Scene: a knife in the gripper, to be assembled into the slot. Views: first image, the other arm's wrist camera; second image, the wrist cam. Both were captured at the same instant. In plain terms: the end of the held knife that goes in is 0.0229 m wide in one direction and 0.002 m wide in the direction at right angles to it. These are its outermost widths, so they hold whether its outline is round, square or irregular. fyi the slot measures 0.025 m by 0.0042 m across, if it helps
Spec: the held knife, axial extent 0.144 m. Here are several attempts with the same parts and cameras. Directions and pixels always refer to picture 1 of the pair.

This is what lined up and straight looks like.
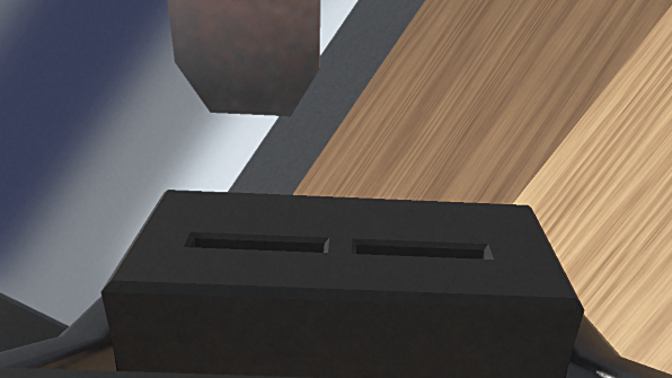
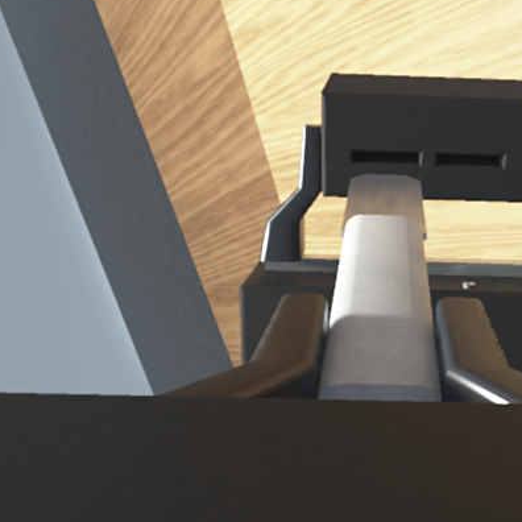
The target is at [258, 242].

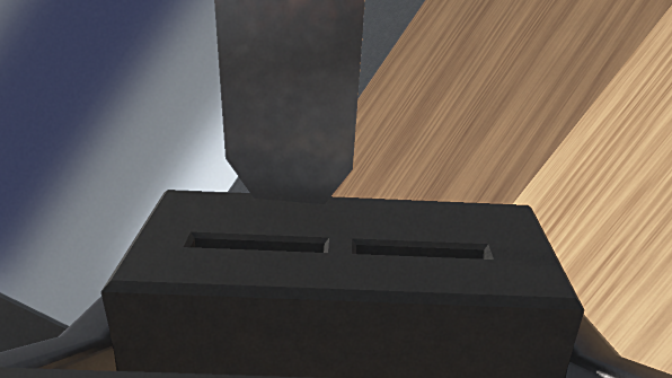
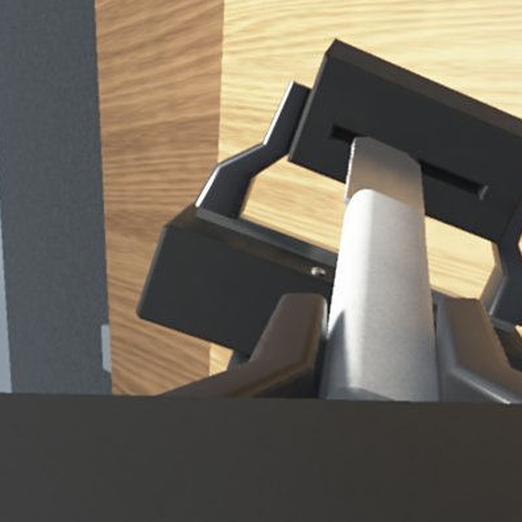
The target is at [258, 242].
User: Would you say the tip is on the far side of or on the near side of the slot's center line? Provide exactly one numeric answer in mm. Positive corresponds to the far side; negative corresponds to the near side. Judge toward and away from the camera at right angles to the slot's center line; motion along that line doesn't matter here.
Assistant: 3.1
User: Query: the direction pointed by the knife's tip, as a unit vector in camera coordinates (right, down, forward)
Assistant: [-0.08, 0.78, 0.62]

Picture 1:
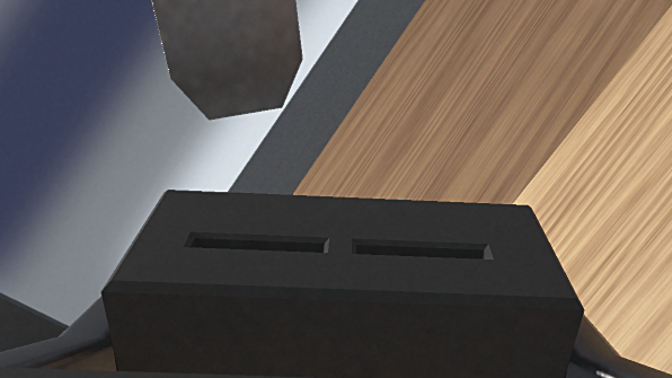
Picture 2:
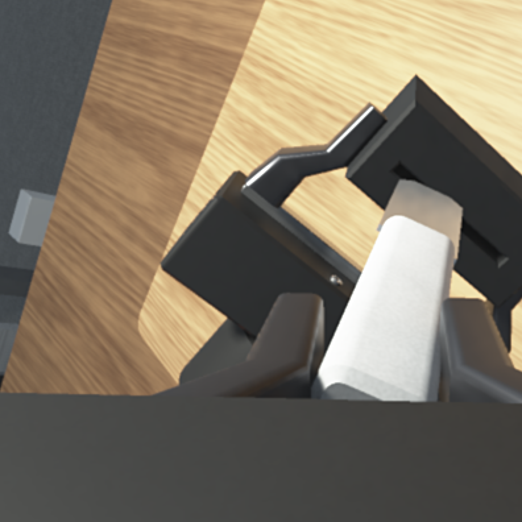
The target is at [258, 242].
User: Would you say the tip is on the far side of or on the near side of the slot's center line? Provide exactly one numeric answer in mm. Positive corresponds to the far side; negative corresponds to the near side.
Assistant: 8.0
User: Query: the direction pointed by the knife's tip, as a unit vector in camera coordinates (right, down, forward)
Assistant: [0.07, 0.83, 0.55]

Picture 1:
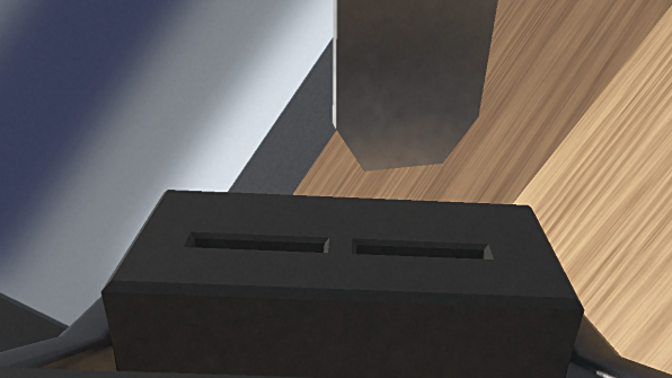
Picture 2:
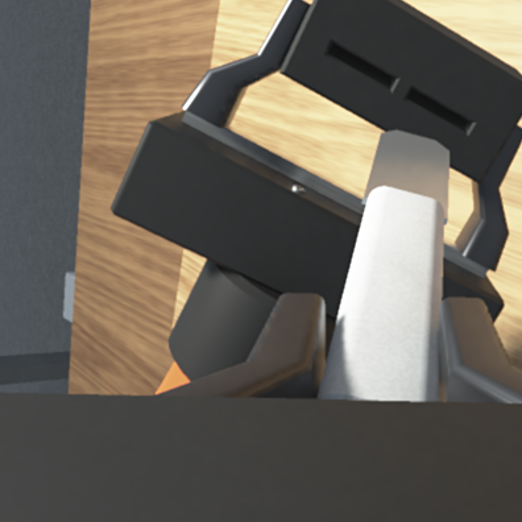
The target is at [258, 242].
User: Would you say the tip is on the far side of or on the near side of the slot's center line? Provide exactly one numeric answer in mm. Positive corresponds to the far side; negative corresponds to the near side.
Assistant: -9.2
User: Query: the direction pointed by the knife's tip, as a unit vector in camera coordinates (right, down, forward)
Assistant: [-0.04, 0.76, 0.65]
